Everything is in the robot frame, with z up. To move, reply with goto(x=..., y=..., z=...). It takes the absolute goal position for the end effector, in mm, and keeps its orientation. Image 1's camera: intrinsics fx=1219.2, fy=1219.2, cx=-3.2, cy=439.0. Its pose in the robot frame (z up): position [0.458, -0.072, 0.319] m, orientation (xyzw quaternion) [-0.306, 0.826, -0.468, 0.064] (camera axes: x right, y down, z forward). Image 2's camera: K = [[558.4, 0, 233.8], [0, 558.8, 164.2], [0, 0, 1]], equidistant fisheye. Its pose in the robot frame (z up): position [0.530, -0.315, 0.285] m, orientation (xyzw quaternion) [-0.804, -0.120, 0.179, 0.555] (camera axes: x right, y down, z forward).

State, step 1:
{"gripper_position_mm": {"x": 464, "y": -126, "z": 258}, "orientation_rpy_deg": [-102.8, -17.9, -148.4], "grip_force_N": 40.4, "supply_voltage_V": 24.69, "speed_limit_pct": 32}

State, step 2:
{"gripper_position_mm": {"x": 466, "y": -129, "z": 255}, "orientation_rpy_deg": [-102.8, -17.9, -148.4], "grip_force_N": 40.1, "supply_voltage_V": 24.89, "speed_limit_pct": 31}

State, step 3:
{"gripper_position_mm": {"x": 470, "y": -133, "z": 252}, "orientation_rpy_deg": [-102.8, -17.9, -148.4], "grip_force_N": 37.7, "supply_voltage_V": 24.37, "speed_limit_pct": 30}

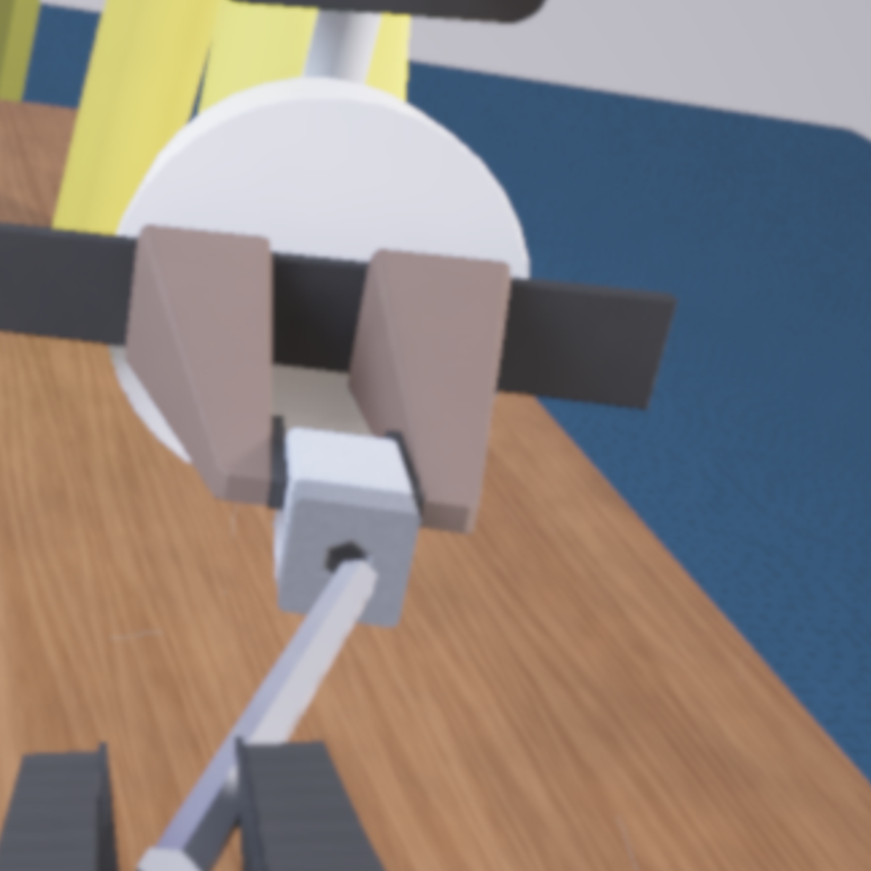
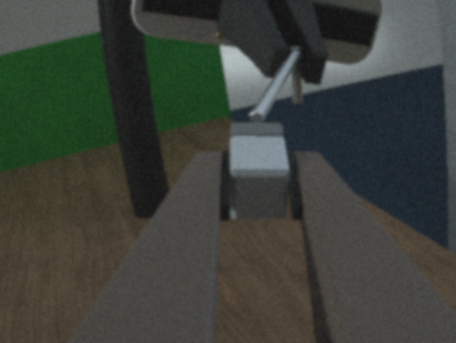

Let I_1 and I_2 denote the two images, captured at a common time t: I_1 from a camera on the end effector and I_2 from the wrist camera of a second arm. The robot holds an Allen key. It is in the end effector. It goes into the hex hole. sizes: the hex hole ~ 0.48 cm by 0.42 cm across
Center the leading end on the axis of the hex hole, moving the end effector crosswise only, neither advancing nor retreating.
goto(x=469, y=-133, z=249)
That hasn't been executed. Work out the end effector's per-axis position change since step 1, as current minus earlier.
{"x": 6, "y": -7, "z": -6}
